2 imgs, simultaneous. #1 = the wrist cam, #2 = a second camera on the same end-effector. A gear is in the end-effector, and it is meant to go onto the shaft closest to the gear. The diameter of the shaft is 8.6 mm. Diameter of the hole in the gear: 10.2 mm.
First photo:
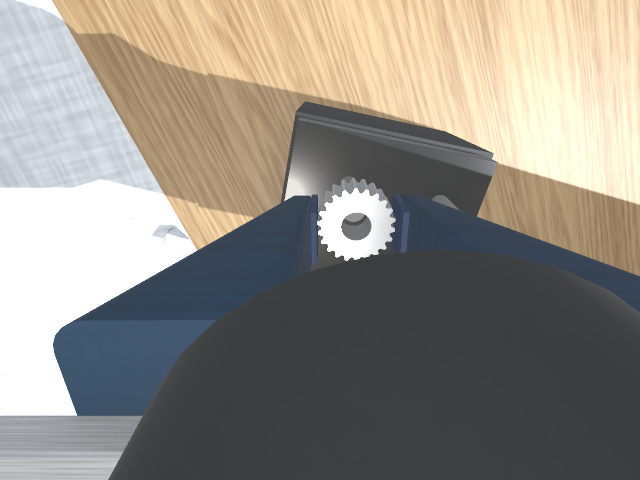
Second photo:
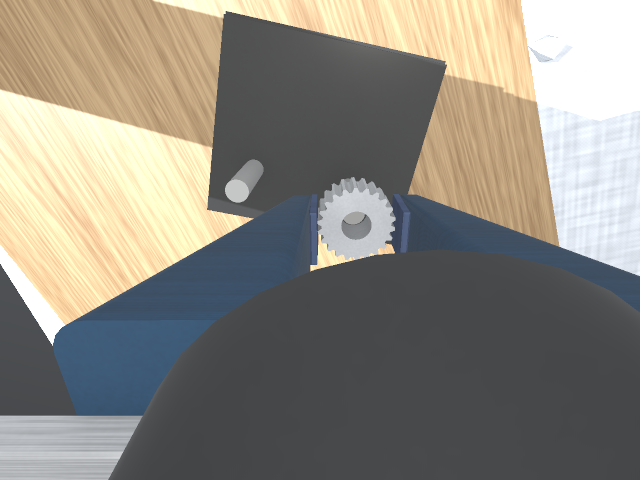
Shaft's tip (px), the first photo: [353, 211]
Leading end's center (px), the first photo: [353, 212]
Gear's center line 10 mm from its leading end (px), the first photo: [355, 222]
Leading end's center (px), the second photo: [353, 212]
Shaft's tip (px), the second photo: [353, 213]
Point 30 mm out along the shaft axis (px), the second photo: [360, 248]
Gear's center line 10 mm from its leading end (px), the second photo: [355, 222]
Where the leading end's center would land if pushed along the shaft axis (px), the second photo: [353, 212]
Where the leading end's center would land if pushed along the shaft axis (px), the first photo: [353, 212]
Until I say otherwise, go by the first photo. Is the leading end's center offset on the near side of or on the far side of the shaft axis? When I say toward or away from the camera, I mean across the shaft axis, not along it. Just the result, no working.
Far side
